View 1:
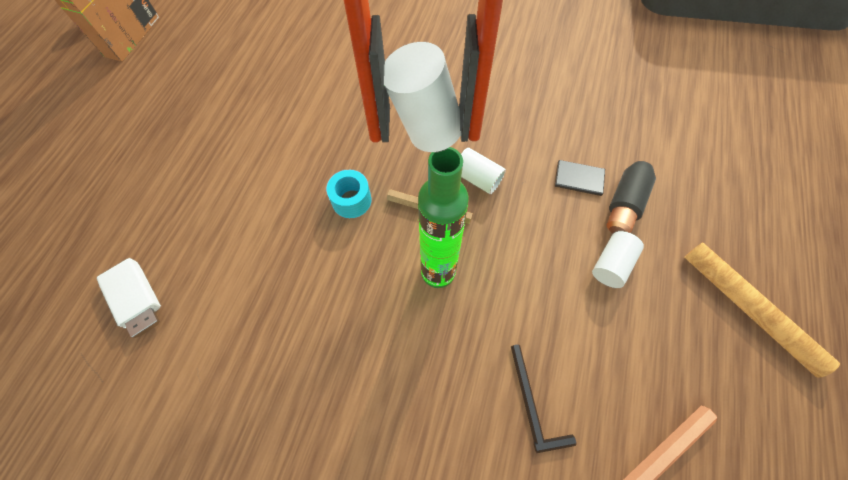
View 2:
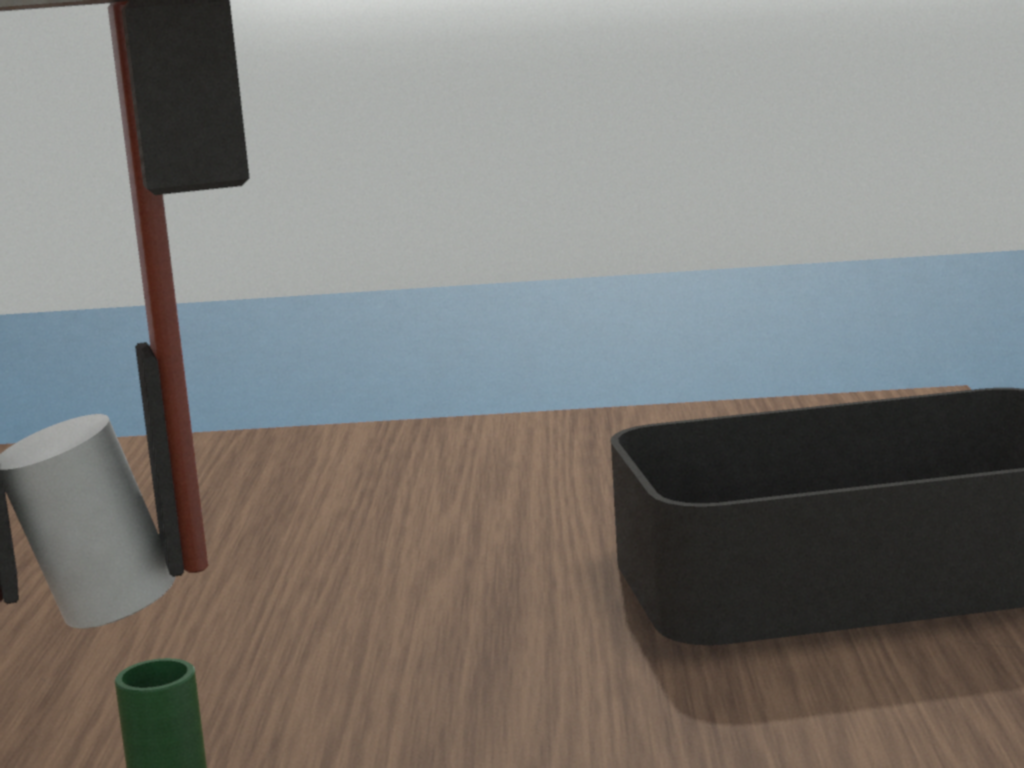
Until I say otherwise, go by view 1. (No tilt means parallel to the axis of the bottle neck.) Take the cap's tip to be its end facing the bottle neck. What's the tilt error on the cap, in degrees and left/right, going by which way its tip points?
15° right
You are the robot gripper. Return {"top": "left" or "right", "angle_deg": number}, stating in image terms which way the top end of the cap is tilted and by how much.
{"top": "left", "angle_deg": 15}
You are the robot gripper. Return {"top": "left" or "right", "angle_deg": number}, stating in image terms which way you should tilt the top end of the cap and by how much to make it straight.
{"top": "right", "angle_deg": 15}
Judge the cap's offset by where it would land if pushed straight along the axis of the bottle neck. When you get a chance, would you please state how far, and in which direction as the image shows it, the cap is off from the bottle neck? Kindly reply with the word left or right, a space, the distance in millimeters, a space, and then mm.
left 3.4 mm
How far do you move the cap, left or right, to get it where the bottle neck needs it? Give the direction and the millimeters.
3.4 mm right
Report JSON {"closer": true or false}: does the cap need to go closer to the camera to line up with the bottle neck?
{"closer": true}
